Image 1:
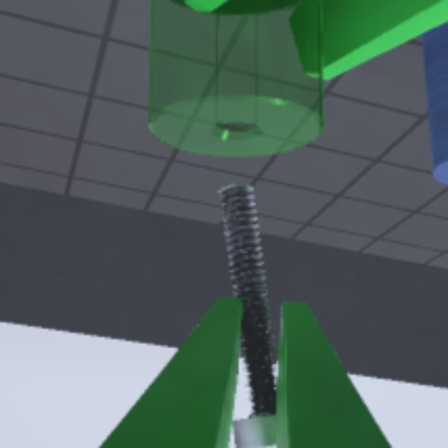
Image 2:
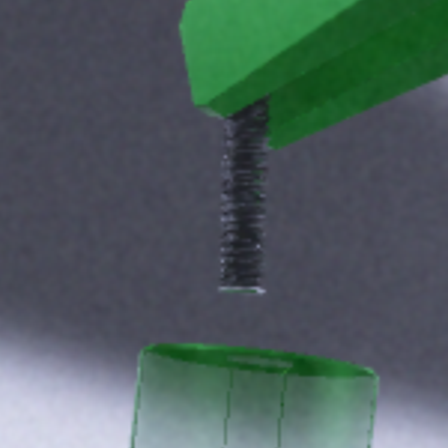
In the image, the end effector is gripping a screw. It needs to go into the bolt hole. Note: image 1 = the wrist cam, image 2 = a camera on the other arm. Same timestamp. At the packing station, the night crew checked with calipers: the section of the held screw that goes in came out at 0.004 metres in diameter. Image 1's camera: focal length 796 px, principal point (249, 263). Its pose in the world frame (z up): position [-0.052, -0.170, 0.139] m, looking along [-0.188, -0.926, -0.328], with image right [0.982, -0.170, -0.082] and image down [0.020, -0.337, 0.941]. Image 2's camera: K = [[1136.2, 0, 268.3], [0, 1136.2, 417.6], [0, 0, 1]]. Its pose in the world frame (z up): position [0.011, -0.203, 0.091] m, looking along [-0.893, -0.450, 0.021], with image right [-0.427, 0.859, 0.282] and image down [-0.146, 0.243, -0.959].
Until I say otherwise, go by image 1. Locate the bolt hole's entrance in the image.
(236, 131)

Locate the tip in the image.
(235, 188)

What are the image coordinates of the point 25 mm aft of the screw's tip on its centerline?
(266, 410)

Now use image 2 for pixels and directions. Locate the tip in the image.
(241, 292)

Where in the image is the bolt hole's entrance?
(259, 361)

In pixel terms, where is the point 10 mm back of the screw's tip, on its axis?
(245, 170)

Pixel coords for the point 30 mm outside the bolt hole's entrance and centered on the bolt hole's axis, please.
(298, 1)

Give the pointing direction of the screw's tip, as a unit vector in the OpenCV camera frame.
[-0.04, 1.00, 0.06]

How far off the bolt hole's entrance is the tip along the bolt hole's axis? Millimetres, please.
6 mm

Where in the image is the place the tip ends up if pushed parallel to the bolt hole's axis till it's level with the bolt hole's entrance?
(233, 360)

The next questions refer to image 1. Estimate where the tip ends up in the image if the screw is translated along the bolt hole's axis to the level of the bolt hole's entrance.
(235, 139)

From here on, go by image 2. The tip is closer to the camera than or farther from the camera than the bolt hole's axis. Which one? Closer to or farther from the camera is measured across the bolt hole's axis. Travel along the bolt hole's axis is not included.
Farther

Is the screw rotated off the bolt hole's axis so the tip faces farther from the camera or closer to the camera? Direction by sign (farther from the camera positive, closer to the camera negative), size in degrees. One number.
6

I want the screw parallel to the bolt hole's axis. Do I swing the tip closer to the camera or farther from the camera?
Closer
